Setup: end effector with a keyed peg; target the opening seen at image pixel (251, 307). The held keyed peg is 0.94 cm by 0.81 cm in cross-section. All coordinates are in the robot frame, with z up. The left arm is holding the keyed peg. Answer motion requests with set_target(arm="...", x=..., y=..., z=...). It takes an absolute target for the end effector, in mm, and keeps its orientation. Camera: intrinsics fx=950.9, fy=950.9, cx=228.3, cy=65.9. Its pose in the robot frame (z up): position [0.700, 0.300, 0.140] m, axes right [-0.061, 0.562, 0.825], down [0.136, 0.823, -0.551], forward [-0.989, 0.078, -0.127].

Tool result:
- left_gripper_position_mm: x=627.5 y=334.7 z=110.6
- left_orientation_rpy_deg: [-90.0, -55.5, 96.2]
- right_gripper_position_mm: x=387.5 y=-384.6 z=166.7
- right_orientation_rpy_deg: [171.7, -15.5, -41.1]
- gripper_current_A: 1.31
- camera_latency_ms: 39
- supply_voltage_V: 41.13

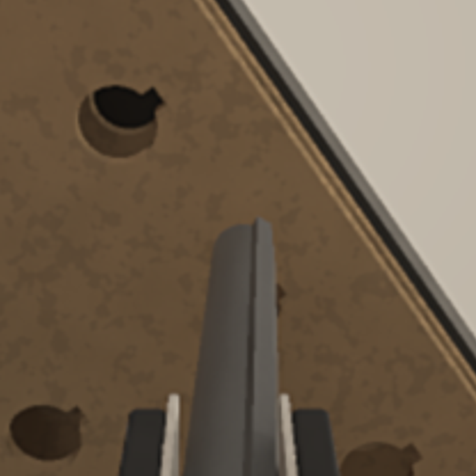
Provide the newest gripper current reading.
1.31 A
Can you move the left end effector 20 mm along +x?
set_target(arm="left", x=647.5, y=334.7, z=110.6)
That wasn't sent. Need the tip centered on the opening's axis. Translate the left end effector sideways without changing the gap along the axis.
set_target(arm="left", x=626.0, y=348.6, z=102.9)
